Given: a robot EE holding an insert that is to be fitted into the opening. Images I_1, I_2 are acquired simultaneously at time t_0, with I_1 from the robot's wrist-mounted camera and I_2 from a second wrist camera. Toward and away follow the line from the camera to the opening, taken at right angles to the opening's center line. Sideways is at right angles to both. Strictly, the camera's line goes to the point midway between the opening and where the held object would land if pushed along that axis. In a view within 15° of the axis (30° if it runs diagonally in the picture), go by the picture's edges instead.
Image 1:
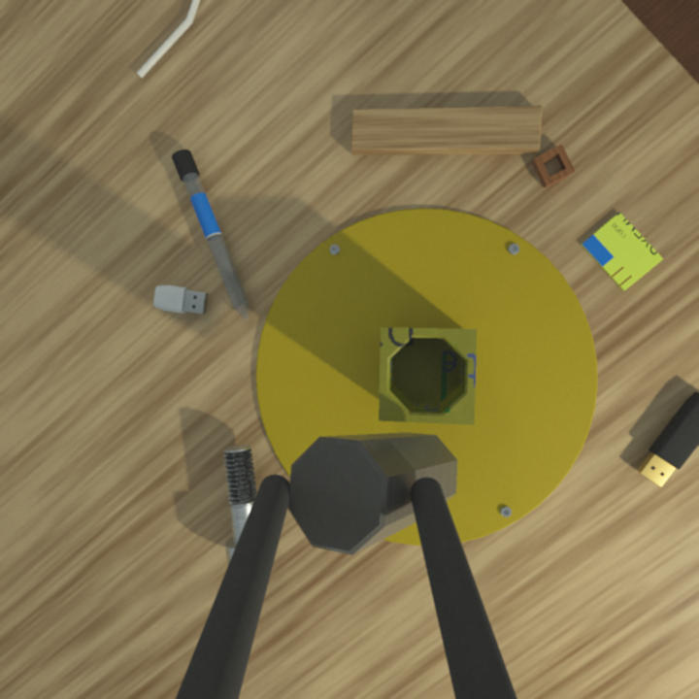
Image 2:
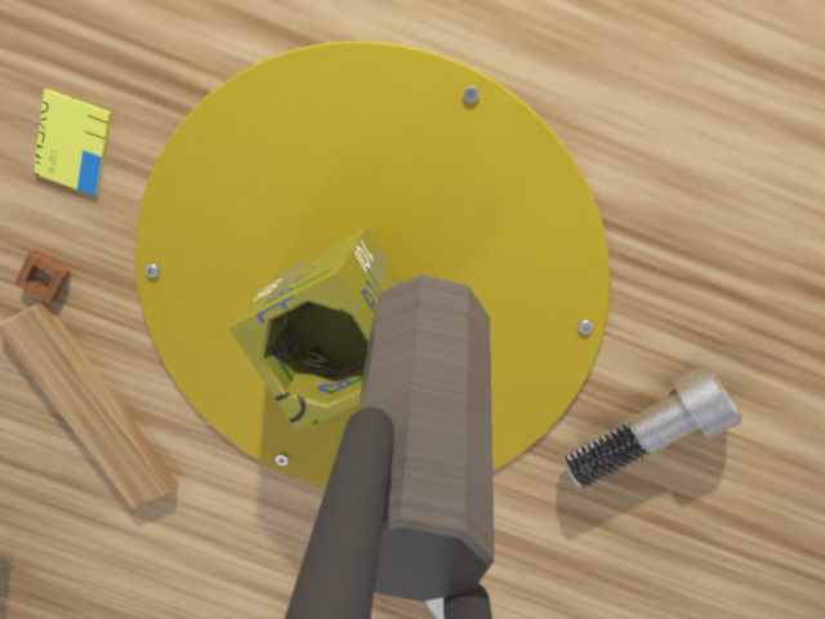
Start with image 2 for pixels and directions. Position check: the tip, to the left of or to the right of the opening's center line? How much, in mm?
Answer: Right, 28 mm
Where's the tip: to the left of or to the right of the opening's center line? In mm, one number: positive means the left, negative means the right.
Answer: -28
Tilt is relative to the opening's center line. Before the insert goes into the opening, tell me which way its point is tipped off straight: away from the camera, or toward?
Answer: Toward
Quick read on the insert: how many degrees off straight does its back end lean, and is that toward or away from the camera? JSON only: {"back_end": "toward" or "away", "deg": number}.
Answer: {"back_end": "away", "deg": 19}
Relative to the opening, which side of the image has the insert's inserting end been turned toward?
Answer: Left
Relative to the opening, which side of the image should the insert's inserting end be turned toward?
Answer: Right
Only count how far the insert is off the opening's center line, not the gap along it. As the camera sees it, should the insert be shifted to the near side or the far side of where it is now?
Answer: the far side
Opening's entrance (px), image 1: (427, 375)
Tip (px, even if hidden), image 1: (420, 471)
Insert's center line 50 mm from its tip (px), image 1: (371, 484)
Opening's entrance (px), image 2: (317, 355)
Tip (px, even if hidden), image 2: (430, 317)
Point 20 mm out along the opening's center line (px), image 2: (301, 385)
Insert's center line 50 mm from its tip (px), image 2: (419, 460)
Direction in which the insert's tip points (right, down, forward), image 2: [0.06, -0.68, 0.73]
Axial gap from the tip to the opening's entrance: 8 mm
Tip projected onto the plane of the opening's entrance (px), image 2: (432, 307)
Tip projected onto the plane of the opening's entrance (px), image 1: (420, 467)
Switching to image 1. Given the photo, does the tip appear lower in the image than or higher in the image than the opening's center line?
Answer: Lower
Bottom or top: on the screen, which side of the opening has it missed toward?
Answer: bottom
